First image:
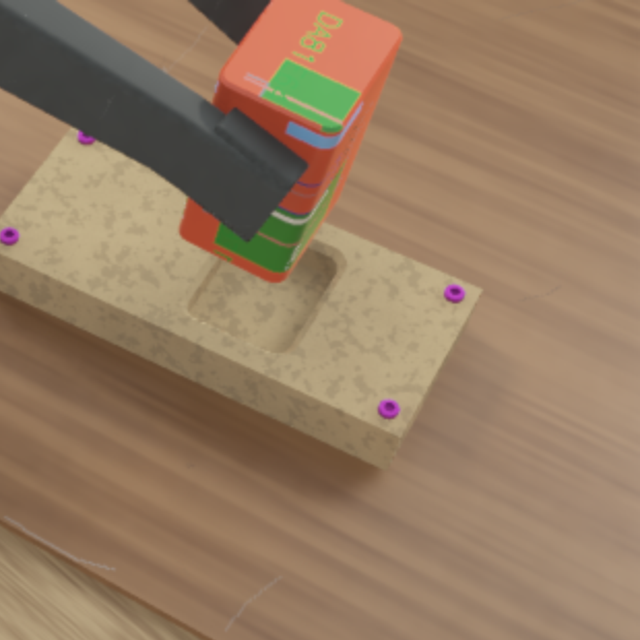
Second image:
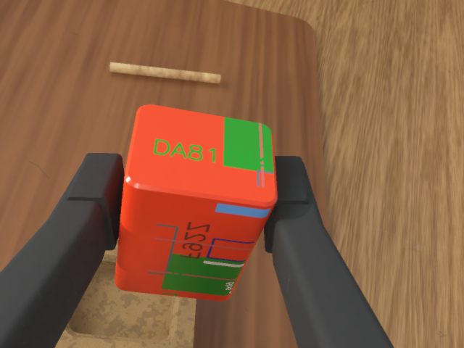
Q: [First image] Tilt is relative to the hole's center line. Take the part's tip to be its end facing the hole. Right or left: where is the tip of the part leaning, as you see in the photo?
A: left
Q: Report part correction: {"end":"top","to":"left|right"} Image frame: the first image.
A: {"end":"top","to":"left"}
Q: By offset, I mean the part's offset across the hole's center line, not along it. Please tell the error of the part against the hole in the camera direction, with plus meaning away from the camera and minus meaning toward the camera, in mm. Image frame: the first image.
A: -13 mm
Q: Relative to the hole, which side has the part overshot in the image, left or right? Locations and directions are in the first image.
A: Left
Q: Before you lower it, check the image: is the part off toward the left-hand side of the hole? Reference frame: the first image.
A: Yes
